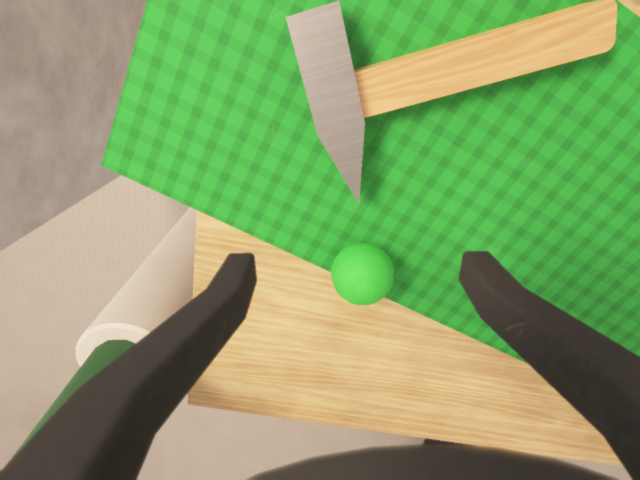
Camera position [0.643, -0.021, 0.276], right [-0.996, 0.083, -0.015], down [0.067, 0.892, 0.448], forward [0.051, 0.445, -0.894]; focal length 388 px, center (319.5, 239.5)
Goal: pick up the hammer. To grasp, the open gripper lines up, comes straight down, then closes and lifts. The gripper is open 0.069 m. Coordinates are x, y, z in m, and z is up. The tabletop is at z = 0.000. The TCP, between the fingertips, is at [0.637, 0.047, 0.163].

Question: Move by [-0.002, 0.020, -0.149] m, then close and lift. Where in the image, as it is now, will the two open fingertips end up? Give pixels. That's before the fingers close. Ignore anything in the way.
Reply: [297, 184] and [395, 183]

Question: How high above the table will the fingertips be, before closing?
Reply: 0.014 m

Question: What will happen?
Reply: It swings in the fingers, since they grip too far from its center of mass.
